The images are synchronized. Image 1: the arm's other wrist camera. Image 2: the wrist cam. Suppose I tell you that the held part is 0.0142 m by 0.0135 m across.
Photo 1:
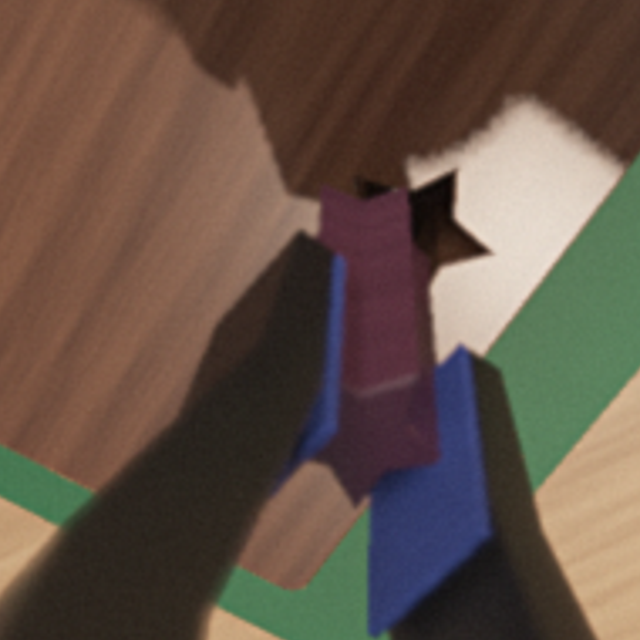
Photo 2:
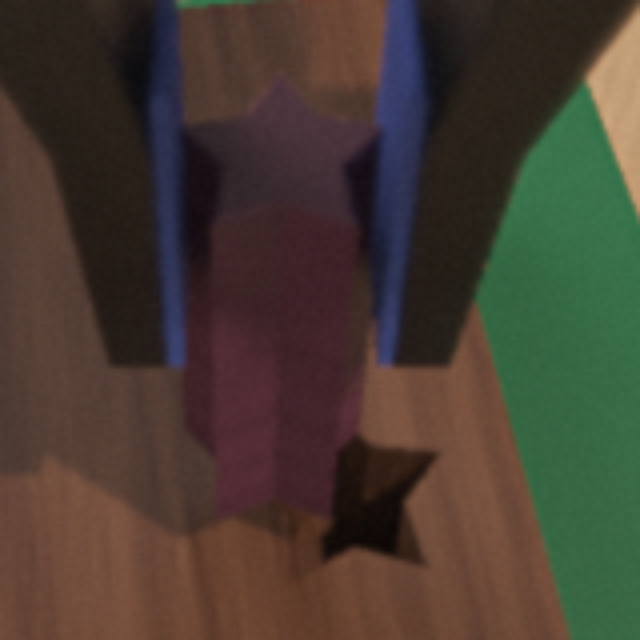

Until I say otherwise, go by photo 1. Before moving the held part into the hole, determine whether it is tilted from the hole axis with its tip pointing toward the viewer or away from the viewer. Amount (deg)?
0.2° away

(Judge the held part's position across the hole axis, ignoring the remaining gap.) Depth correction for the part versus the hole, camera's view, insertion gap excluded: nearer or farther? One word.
farther

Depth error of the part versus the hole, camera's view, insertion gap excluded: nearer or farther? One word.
nearer

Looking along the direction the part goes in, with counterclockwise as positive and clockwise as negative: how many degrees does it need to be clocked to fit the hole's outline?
7.1°

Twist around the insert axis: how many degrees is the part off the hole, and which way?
7.1°, clockwise

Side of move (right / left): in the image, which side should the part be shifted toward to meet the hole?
Right

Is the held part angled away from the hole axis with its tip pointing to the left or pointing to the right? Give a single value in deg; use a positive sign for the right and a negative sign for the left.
-0.4

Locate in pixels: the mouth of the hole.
(410, 235)

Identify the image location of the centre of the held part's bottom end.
(361, 236)

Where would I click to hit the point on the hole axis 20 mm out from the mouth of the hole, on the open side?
(414, 329)

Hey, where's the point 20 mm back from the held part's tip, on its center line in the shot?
(360, 334)

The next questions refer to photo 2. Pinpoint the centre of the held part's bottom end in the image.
(272, 456)

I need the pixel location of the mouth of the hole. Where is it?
(343, 490)

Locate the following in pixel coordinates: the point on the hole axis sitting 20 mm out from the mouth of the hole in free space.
(357, 353)

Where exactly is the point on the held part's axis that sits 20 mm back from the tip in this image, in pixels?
(277, 304)

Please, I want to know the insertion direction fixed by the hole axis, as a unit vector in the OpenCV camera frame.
[0.02, 0.63, 0.77]

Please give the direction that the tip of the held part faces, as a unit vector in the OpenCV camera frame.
[0.02, 0.64, 0.77]

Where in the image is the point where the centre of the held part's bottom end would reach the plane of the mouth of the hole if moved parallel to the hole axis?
(270, 497)

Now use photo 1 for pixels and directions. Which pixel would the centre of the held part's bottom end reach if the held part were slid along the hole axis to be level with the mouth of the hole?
(362, 208)

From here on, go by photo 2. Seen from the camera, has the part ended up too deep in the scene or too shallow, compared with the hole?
Too shallow

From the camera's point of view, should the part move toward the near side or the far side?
Toward the far side.
